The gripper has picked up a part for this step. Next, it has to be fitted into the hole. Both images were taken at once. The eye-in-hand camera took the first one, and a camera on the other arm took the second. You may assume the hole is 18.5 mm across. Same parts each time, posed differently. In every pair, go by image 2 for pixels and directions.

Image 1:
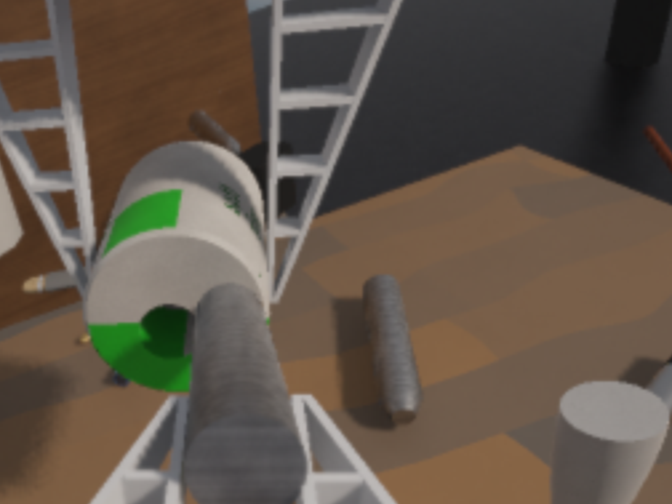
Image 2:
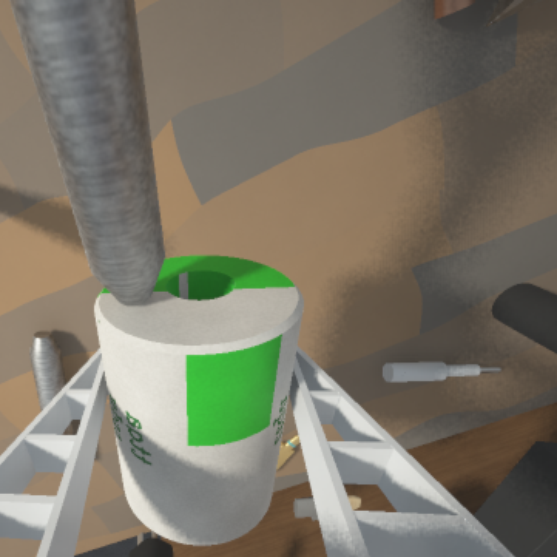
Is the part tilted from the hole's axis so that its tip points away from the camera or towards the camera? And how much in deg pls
15° away

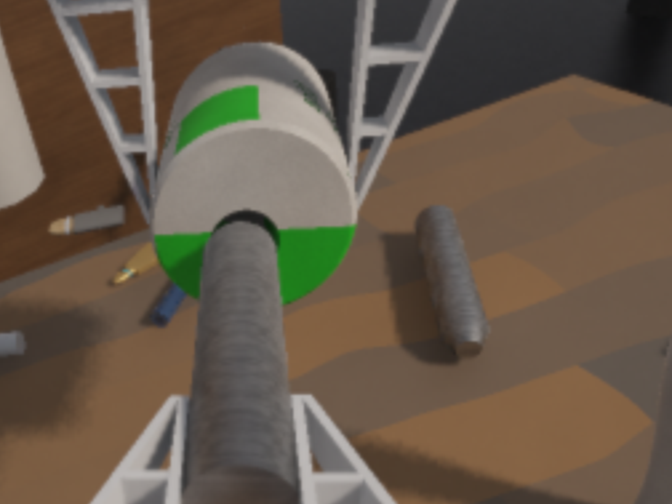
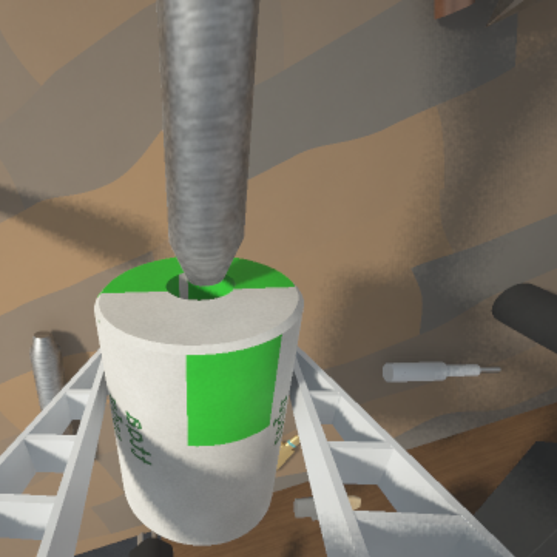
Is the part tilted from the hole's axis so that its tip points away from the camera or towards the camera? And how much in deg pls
3° away

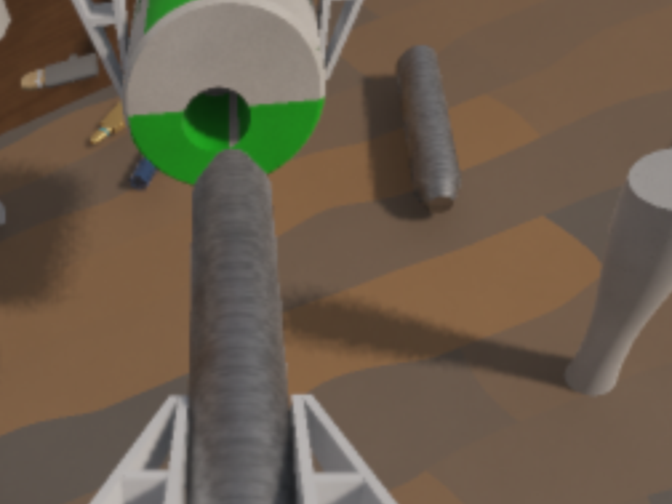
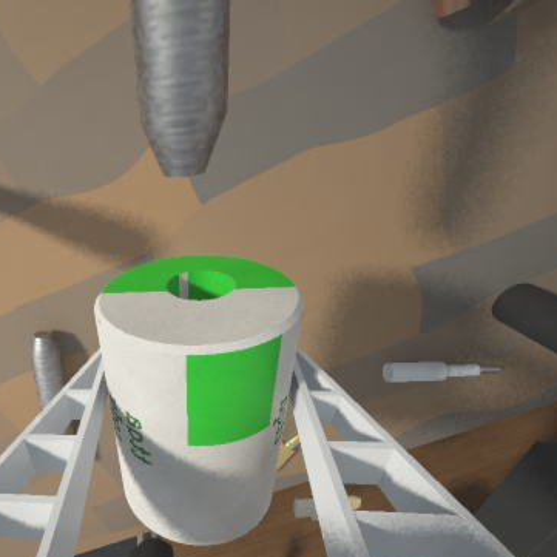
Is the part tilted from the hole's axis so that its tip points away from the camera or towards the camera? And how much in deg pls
1° towards

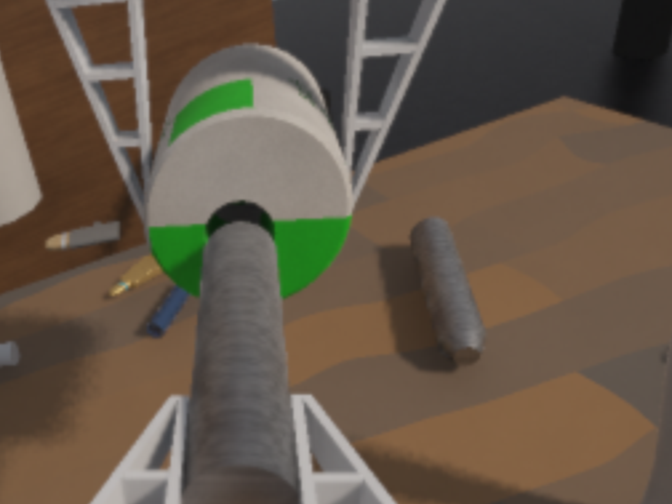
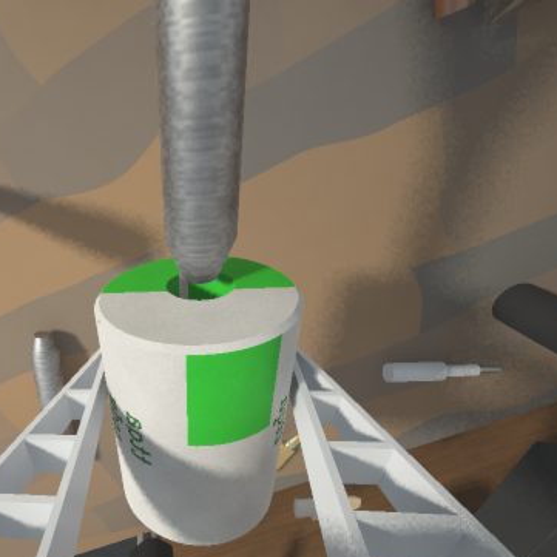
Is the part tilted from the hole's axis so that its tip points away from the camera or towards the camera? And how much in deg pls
0°

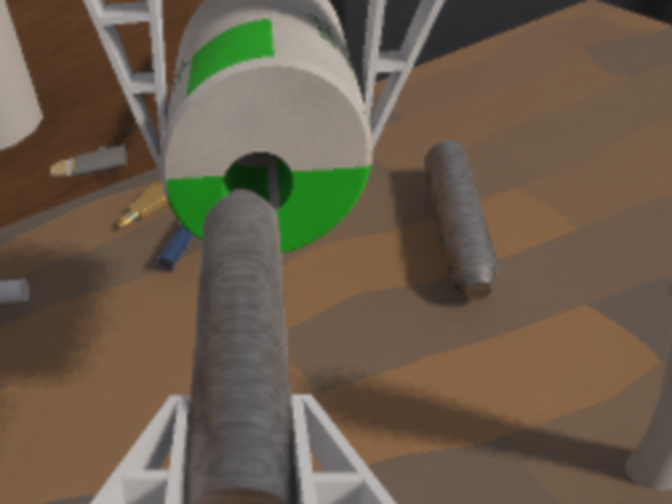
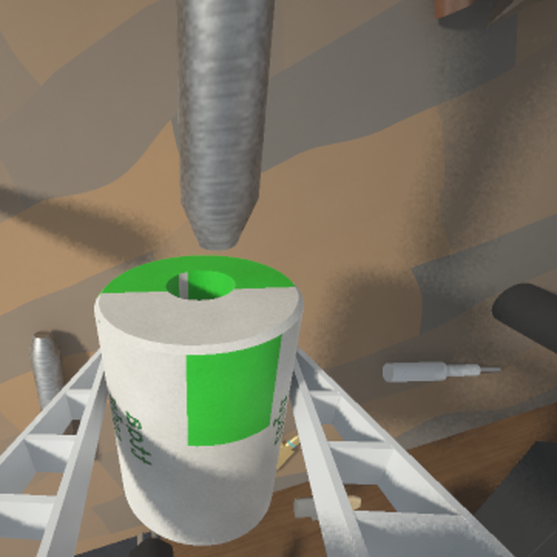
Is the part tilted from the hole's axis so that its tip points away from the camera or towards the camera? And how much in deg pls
0°

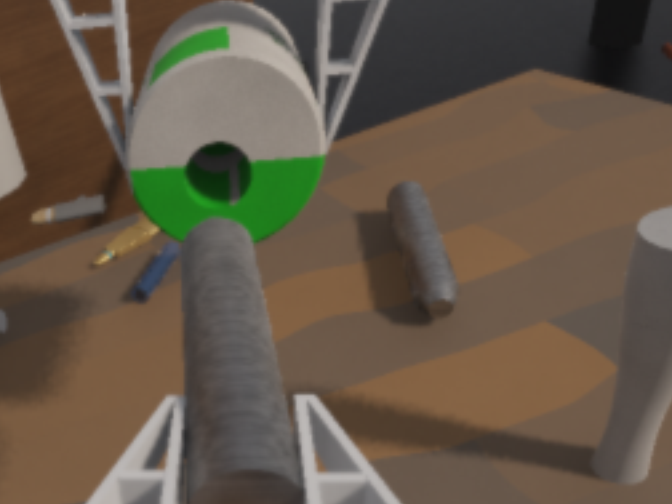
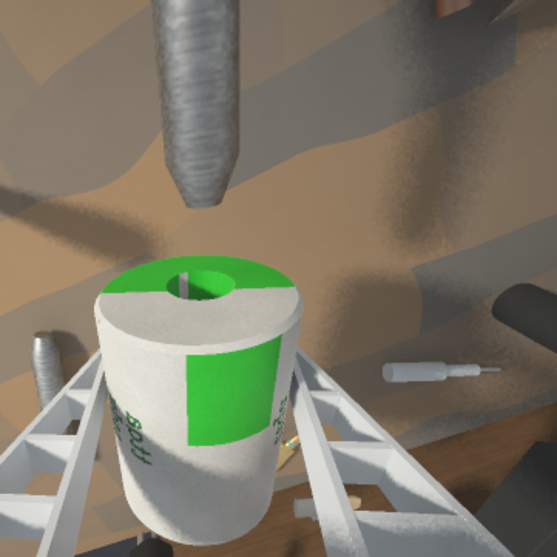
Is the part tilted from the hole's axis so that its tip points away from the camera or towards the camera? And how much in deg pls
1° towards
